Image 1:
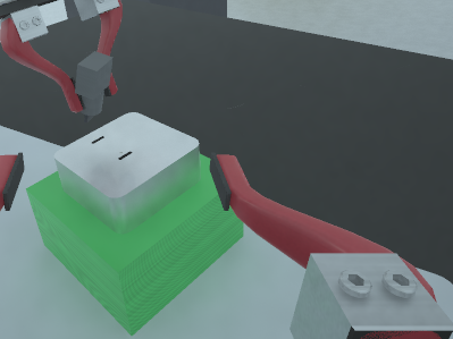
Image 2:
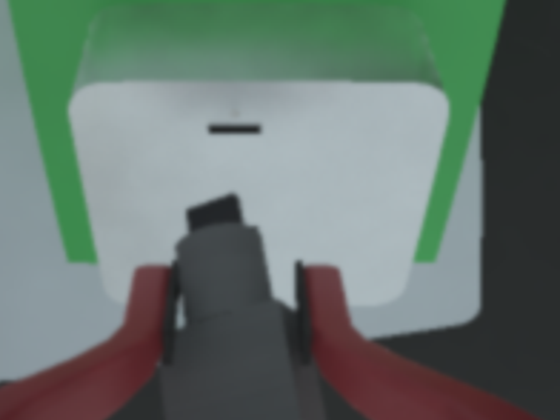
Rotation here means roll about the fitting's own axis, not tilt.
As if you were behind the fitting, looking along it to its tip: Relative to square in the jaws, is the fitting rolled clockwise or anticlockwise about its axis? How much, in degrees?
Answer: Anticlockwise, 24°

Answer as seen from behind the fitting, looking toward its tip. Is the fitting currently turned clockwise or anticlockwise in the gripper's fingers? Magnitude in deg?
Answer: Anticlockwise, 24°

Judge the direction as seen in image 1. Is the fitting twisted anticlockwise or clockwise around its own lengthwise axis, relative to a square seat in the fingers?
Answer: Anticlockwise

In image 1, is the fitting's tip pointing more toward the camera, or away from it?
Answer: Away

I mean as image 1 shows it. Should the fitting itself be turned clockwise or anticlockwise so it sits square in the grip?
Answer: Clockwise
